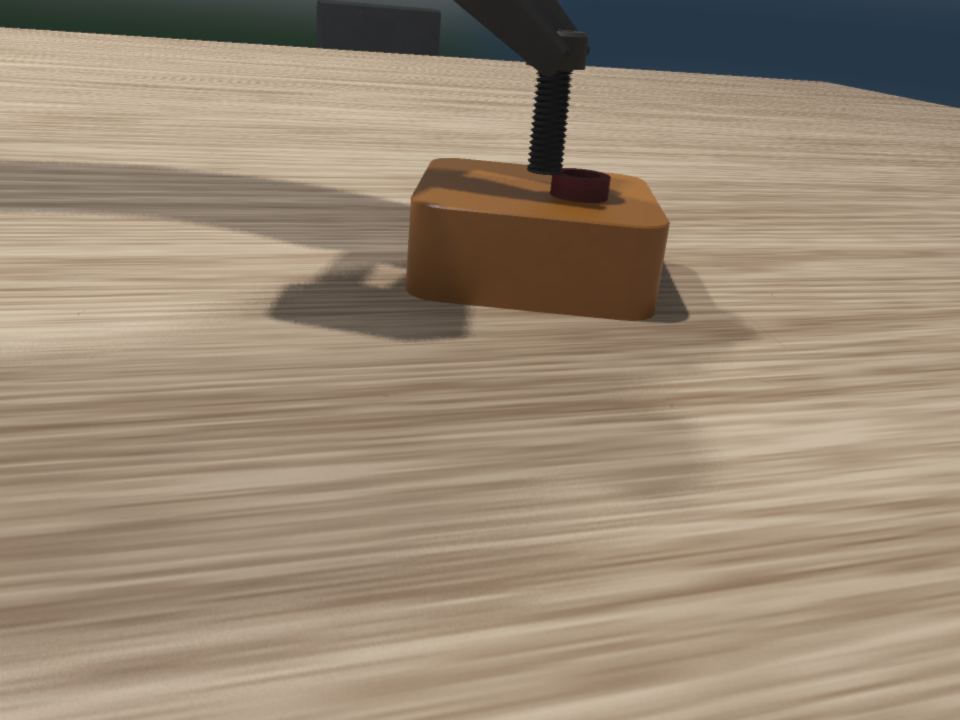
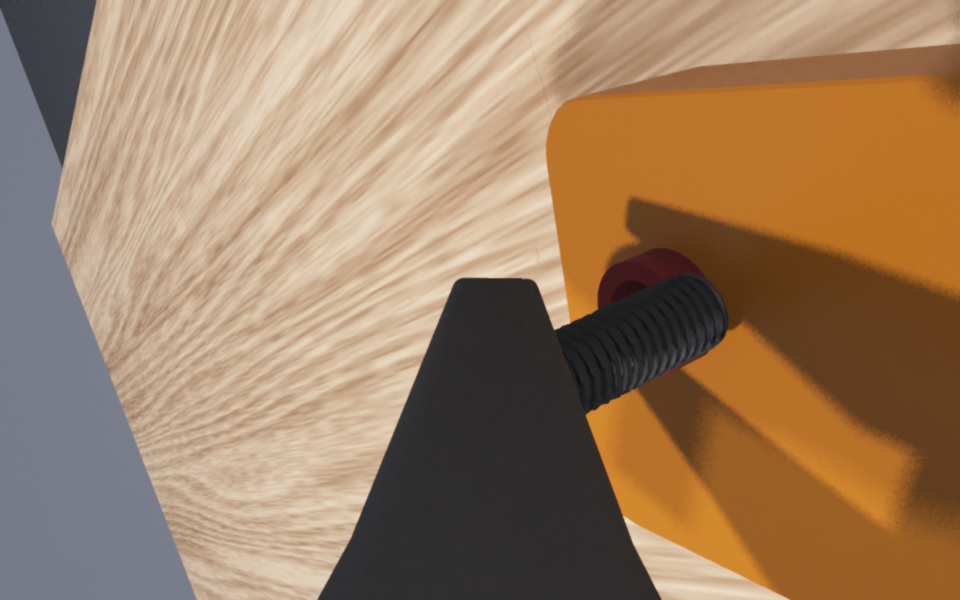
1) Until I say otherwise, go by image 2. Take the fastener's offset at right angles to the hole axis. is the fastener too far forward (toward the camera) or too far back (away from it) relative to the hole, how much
too far forward, 12.7 mm
